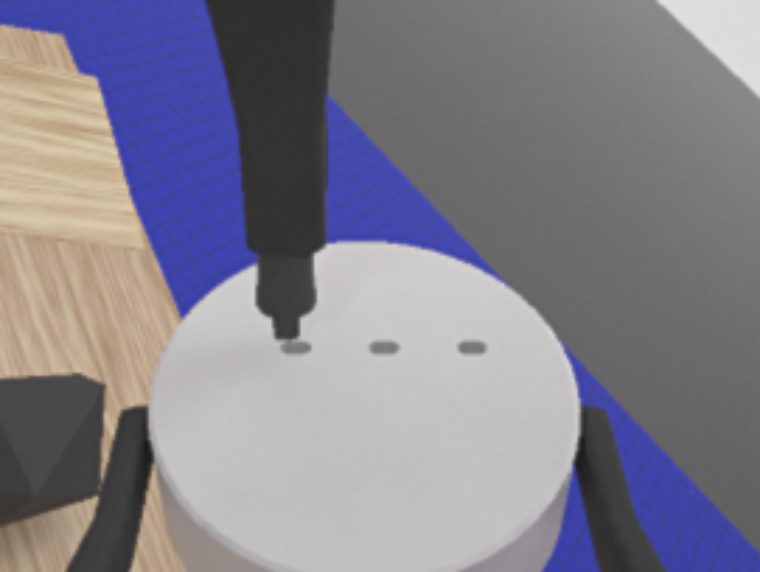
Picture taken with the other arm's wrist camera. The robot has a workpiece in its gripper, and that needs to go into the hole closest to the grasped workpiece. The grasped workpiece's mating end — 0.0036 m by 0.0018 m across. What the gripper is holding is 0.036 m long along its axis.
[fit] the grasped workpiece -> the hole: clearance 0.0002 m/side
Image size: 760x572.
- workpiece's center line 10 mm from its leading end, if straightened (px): (283, 279)
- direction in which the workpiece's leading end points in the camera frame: [-0.03, 0.76, 0.64]

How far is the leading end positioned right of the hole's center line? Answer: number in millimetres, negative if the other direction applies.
-1.1

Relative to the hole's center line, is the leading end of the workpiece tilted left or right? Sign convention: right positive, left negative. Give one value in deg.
-1

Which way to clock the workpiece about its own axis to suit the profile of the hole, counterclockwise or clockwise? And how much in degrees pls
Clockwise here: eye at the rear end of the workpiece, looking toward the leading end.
Can't tell exactly from this view: probably between 21 degrees clockwise and 11 degrees counterclockwise. A closer look or another angle would help.

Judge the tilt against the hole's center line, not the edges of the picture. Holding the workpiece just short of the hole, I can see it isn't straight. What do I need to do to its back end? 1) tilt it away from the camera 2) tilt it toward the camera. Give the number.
1

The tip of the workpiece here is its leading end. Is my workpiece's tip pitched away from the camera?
Yes.
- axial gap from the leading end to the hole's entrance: 2.2 mm
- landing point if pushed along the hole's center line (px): (287, 346)

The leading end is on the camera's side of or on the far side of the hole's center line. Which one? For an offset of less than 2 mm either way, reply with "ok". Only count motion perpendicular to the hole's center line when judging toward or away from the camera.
ok

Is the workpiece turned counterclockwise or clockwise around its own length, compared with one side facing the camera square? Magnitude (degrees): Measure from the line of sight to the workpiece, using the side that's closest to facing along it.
Hard to tell from this view: probably between 7 degrees clockwise and 25 degrees counterclockwise. A closer look or another angle would help.
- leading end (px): (286, 335)

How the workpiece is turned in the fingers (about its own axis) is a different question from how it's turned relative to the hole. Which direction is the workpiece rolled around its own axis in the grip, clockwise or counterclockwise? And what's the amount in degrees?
Can't tell exactly from this view: somewhere between 6 degrees clockwise and 26 degrees counterclockwise. I'd look again from closer, or from another side.
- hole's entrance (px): (295, 347)
